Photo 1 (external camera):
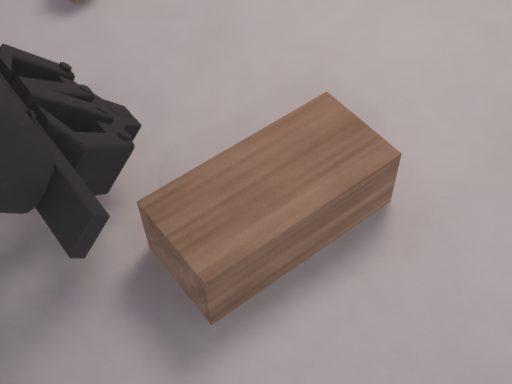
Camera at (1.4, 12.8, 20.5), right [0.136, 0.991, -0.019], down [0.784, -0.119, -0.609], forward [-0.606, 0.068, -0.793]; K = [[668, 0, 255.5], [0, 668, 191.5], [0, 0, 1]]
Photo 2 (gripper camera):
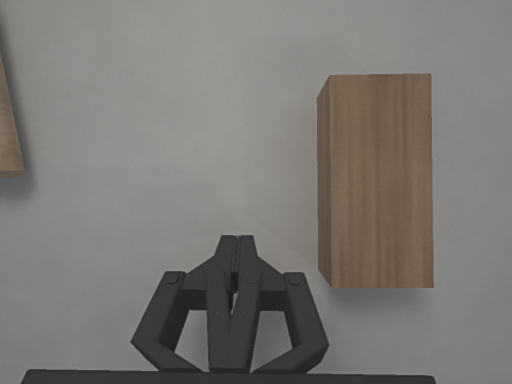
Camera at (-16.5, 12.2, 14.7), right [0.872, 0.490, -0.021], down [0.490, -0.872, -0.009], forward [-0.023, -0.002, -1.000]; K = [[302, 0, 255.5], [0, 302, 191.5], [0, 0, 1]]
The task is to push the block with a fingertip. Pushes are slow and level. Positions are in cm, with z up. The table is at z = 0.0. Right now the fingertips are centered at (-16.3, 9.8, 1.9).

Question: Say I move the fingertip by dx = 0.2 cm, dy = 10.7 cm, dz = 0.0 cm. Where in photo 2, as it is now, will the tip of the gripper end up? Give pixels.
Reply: (366, 29)

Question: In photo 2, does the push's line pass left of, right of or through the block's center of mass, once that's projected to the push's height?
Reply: Left of it

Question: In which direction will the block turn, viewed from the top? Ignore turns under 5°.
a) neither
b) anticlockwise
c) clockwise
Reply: c

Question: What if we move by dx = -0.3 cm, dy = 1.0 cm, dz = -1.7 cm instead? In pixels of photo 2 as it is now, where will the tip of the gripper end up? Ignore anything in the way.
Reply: (245, 218)
